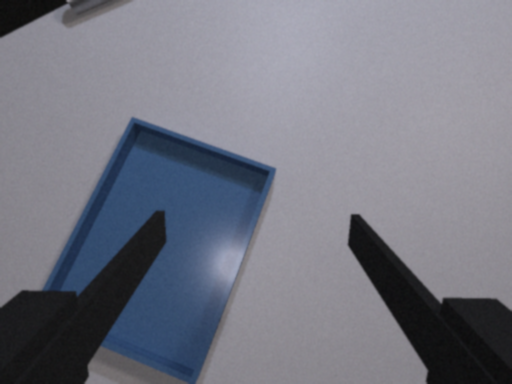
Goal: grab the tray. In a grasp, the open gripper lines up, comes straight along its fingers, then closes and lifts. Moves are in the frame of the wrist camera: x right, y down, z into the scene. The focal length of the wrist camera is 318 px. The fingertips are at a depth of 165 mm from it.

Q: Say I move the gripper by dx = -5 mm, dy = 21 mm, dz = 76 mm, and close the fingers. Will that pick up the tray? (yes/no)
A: yes

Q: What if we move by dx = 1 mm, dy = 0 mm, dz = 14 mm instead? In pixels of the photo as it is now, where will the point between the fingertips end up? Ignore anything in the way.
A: (258, 224)

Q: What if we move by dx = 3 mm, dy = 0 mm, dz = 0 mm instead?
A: (263, 227)

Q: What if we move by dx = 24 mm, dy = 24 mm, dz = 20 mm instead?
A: (299, 264)

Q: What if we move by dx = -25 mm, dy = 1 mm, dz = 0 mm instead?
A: (209, 229)

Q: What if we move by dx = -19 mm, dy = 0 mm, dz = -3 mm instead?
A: (220, 227)

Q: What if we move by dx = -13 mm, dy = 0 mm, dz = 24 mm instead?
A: (235, 222)

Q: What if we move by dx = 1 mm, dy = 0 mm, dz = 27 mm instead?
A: (258, 222)

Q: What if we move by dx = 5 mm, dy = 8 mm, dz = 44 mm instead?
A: (264, 231)
